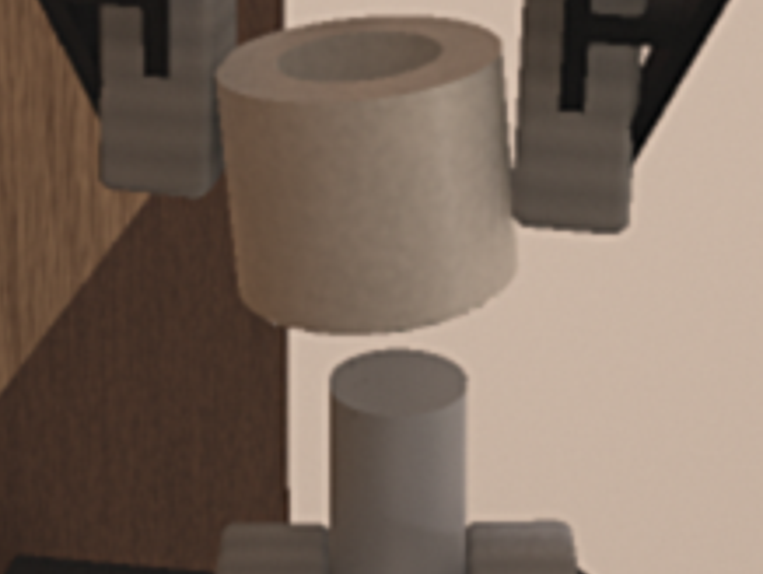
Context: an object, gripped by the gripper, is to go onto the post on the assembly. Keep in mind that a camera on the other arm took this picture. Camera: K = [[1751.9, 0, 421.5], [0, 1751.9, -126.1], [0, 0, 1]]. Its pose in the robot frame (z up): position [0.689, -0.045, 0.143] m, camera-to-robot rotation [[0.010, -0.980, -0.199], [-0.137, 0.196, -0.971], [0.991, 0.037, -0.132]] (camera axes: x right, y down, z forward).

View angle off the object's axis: 66.4°

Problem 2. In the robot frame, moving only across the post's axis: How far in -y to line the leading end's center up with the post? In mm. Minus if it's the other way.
-3.1

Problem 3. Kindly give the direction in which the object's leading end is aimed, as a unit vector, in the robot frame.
[-1.00, 0.00, 0.09]

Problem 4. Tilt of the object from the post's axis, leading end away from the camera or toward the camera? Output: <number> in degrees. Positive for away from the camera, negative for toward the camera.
-0.6

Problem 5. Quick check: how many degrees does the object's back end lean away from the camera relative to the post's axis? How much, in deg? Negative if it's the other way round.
0.6
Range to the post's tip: 11.1 cm
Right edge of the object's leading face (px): (519, 262)
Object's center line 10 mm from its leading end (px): (365, 121)
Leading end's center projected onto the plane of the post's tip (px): (379, 355)
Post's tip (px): (398, 381)

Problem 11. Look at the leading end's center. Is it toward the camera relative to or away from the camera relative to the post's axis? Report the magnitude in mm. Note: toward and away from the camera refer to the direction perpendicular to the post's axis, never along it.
Away, 3.3 mm
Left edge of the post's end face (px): (328, 381)

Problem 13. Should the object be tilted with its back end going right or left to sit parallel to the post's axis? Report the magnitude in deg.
Right, 5.1°

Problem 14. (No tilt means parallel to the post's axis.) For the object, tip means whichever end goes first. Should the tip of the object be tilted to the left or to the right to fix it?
The tip should be tilted to the left.
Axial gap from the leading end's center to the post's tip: 5.5 mm

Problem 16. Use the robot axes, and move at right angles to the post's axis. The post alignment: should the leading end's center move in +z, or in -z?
+z
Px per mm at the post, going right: 16.4
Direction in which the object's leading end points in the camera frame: [0.08, 0.98, 0.19]

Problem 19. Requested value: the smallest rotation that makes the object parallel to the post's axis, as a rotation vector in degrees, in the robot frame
[0, -5, 0]
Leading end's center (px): (379, 274)
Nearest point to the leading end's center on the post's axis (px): (398, 297)
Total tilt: 5.2°
